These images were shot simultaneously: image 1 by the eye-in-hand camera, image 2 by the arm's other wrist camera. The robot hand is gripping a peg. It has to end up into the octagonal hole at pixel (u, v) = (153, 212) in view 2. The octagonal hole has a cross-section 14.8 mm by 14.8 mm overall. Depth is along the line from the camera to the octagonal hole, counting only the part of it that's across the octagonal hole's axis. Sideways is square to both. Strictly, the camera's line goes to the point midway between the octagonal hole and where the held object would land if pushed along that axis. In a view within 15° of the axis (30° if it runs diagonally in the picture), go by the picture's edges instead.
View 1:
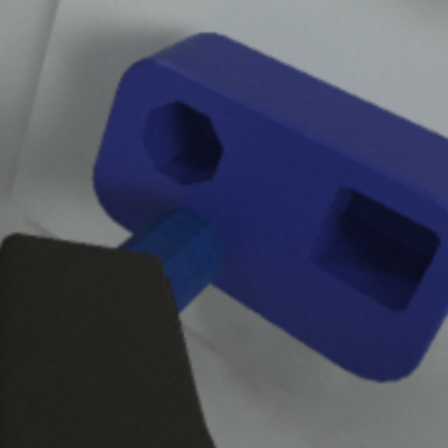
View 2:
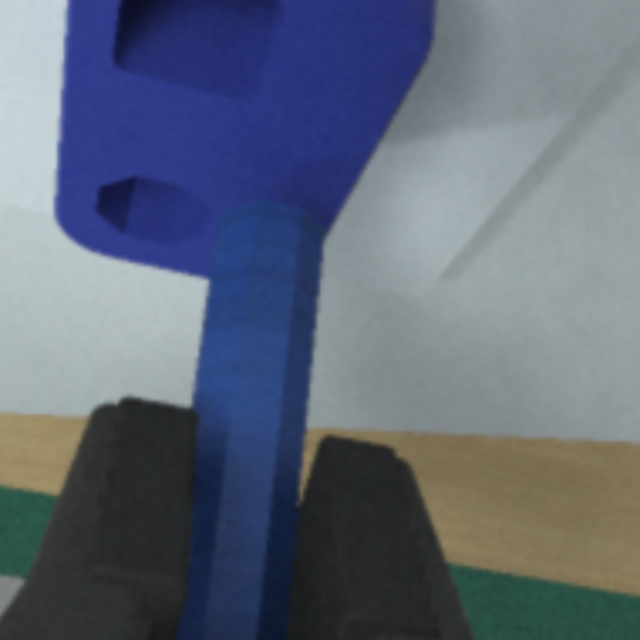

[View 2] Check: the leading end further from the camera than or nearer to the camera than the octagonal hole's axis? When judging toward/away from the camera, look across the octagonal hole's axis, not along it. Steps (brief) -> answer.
View 2: leading end at (269, 231), octagonal hole at (153, 212)
View 1: leading end at (188, 243), octagonal hole at (181, 144)
Let g be the gap along the axis, d the offset away from view 2's camera, and s the offset to the right in view 2
s ≈ 15.0 mm
In view 2 it looks -0.8 mm out along the axis: 0.85 g + 0.53 d - 0.03 s = -0.8
In view 1 it looks 14.6 mm across the axis (down is positive): -0.81 d + 0.58 s = 14.6
Solving: g = 4.1 mm, d = -7.3 mm
Final answer: nearer
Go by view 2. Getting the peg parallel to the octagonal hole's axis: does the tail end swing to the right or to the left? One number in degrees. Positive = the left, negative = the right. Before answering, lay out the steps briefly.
Leading end at (269, 231)
30 mm back along its center line: (242, 460)
If it were straight, that would be at (237, 458)
The difference has a component of 5.4 px to the right
At about 8.84 px/mm, that's 5.4 / 8.84 = 0.6 mm
Its tail end leans asin(0.6 / 30) = 1° that way, so its leading end points to the left
Final answer: 1
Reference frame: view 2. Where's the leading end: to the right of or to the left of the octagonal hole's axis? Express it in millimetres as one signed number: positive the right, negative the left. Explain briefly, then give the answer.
Leading end at (269, 231), octagonal hole at (153, 212)
Gap along the axis ≈ 4.2 mm
Pushed straight in, it lands at (273, 202)
Its miss has a component of 117.4 px to the right
Scale that way ≈ 7.82 px/mm
Offset = 117.4 / 7.82 = 15.0 mm
Final answer: 15.0
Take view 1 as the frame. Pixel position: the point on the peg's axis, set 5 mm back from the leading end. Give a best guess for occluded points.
(174, 256)
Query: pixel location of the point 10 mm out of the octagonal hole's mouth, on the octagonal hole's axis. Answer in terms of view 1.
(153, 163)
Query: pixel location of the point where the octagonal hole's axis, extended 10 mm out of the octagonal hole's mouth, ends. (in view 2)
(140, 278)
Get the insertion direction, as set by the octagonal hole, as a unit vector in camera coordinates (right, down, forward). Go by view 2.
[0.13, -0.92, 0.37]
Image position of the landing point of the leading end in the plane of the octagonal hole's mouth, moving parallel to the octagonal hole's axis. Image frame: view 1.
(199, 233)
